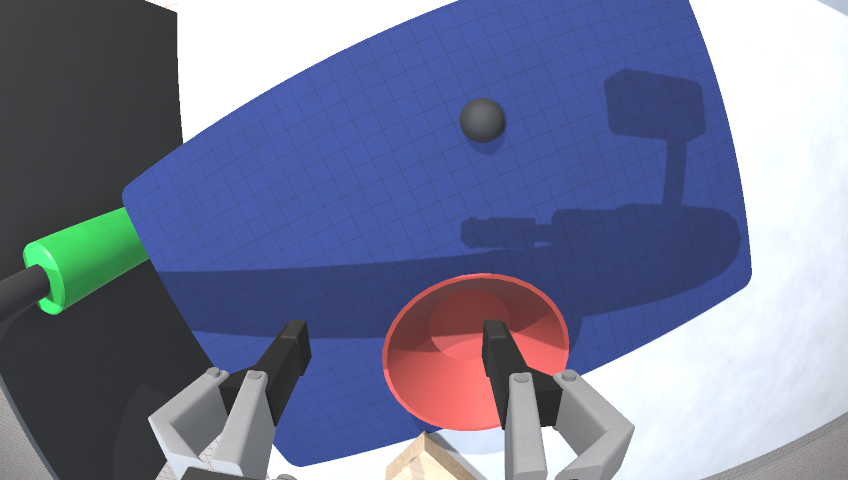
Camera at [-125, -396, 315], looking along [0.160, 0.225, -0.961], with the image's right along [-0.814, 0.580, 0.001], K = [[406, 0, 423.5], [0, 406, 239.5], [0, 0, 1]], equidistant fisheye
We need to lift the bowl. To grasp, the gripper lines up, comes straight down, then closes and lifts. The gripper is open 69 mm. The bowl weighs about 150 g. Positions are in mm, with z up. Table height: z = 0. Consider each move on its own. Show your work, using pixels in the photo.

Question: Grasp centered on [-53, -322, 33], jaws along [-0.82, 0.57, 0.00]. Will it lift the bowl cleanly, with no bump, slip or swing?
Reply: Open fingertips: [356, 267] and [448, 266]
Their height above the table: 33 mm
Way in: a finger hits the bowl at [460, 276].
Answer: No.

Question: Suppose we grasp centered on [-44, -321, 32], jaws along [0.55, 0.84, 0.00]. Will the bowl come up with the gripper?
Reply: Open fingertips: [390, 230] and [396, 316]
Their height above the table: 32 mm
Way in: a finger hits the bowl at [390, 341].
Answer: No.
